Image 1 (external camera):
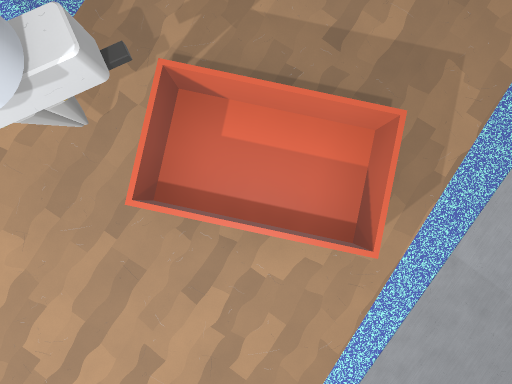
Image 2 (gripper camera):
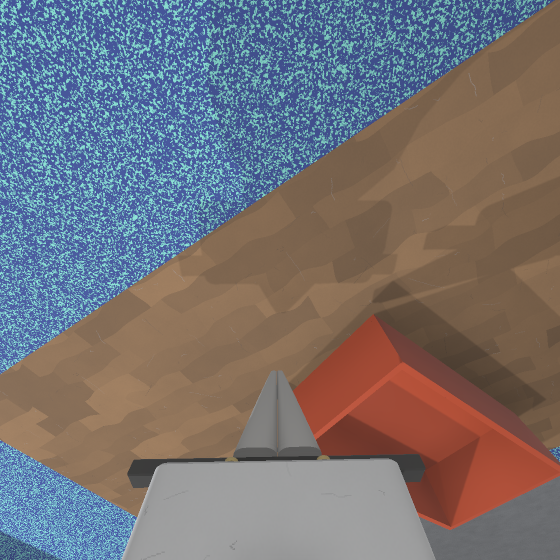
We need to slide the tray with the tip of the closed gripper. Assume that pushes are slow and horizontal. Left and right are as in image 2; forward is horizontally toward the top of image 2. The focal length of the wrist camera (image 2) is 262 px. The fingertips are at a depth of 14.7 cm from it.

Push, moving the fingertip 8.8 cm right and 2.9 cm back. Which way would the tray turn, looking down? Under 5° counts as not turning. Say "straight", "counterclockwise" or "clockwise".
clockwise

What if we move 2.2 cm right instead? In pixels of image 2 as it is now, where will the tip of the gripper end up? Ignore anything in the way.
(315, 375)

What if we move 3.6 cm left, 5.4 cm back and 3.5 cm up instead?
(209, 505)

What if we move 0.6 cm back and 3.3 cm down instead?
(276, 346)
